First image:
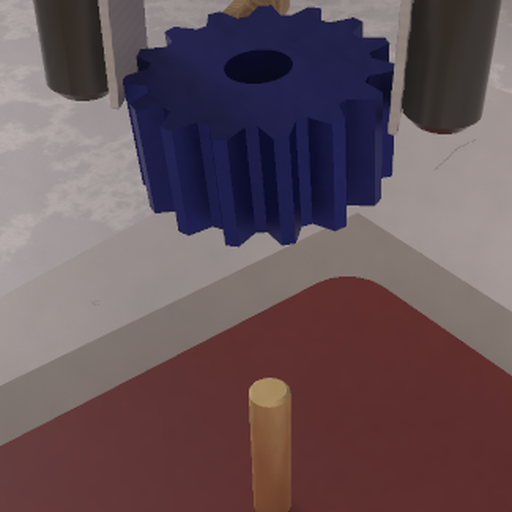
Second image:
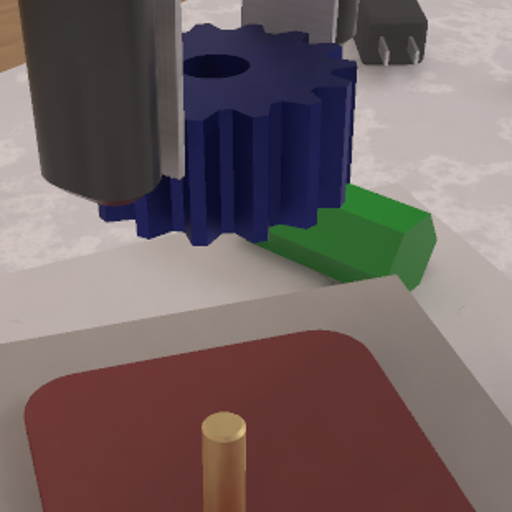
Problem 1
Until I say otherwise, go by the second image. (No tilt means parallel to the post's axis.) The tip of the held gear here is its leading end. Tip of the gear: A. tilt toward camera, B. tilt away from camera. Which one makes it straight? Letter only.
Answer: B
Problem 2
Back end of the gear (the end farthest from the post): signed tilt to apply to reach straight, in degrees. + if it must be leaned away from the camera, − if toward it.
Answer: -4°
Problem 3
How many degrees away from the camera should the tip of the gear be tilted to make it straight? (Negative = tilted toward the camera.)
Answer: 4°
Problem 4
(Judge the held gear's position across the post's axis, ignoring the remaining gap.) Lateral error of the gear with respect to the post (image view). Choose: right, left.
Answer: Left
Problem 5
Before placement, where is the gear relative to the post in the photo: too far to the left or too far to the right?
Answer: It's too far to the left.
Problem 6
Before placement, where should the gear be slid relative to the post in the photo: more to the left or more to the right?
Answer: It should be slid more to the right.
